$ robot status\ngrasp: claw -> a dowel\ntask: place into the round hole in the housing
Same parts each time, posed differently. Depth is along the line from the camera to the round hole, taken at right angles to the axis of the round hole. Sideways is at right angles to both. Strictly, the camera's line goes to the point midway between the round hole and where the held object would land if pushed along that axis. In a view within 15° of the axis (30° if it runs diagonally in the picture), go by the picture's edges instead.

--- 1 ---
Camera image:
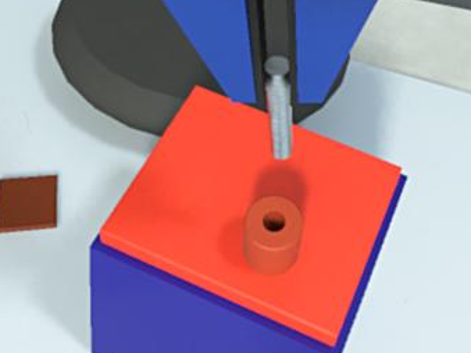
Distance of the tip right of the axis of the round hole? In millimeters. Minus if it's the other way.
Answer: -0.2
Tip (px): (281, 149)
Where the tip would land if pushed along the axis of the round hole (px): (273, 217)
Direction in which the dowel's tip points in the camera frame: [-0.01, 0.66, 0.75]
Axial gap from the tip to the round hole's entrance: 29.0 mm

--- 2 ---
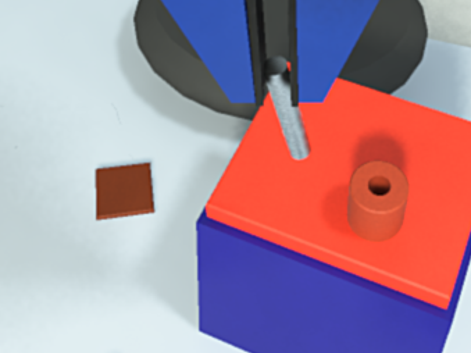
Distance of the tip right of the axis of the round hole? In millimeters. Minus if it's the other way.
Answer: -17.6
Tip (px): (300, 150)
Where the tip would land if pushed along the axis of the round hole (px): (301, 206)
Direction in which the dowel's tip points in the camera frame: [0.15, 0.66, 0.73]
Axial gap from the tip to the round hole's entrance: 23.6 mm

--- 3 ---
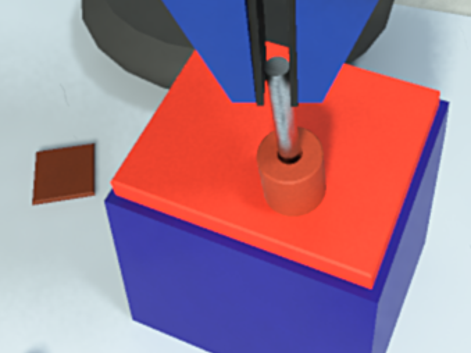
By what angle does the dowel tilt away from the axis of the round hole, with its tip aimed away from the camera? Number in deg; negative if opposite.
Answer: 0
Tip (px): (288, 148)
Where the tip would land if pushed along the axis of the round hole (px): (289, 154)
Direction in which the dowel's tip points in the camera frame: [0.05, 0.65, 0.76]
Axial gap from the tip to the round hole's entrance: 2.3 mm

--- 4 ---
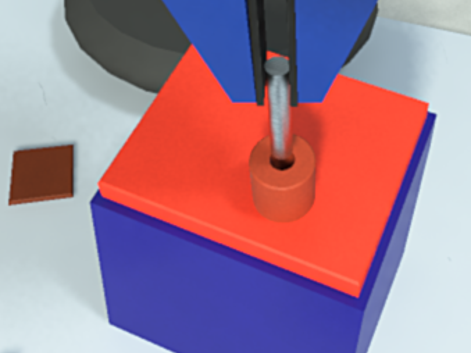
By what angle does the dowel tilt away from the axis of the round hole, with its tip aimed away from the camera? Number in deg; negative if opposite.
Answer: 0
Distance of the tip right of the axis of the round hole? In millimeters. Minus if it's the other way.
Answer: 0.0
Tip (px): (281, 149)
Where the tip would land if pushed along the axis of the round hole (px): (282, 159)
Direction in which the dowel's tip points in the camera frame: [-0.01, 0.66, 0.75]
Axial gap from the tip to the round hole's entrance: 3.7 mm

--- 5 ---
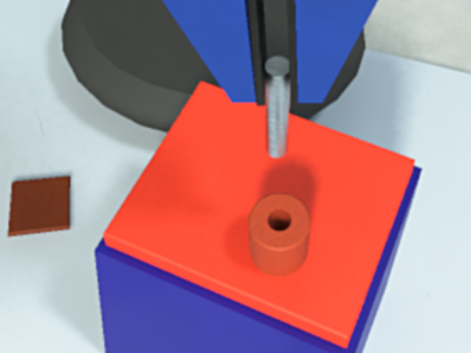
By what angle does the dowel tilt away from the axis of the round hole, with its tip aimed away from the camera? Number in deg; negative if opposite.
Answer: 0
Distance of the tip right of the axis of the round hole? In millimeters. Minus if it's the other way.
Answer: -0.8
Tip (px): (276, 148)
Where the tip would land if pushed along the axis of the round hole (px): (276, 201)
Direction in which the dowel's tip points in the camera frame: [-0.05, 0.65, 0.76]
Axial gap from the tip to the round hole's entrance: 22.6 mm

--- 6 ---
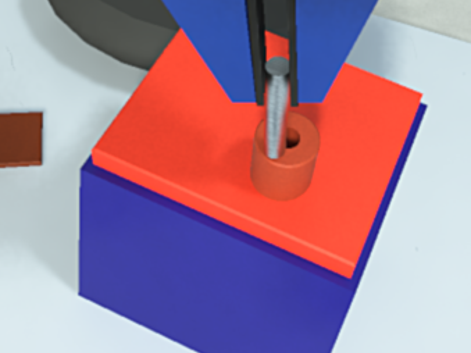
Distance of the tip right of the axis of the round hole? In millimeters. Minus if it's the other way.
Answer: -2.3
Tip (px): (274, 149)
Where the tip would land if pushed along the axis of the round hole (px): (274, 151)
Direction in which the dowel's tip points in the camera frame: [-0.06, 0.66, 0.75]
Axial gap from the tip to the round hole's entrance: 0.9 mm

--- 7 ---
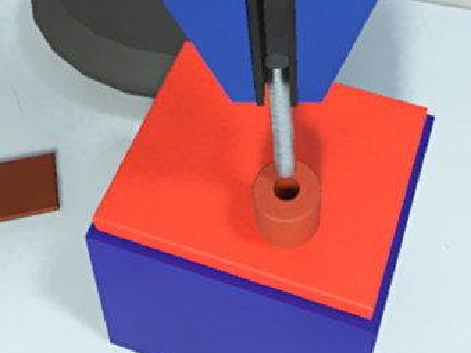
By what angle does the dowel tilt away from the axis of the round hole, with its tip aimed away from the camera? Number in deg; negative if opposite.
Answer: -17
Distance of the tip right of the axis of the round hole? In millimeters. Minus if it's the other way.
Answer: -0.1
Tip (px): (285, 168)
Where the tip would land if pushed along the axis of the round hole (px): (285, 175)
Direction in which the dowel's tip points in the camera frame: [0.03, 0.81, 0.59]
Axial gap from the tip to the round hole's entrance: 3.0 mm

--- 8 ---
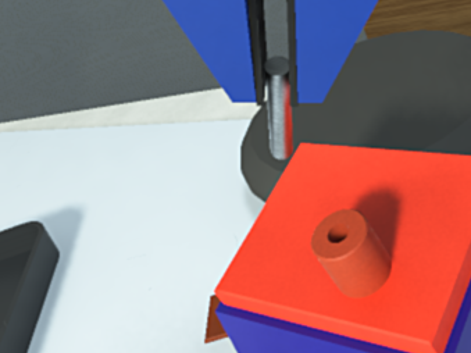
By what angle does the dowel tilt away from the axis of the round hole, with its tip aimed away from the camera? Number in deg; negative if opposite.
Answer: 24
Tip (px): (281, 149)
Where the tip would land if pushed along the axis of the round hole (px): (338, 233)
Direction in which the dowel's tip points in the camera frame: [-0.01, 0.66, 0.75]
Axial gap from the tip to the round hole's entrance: 28.1 mm
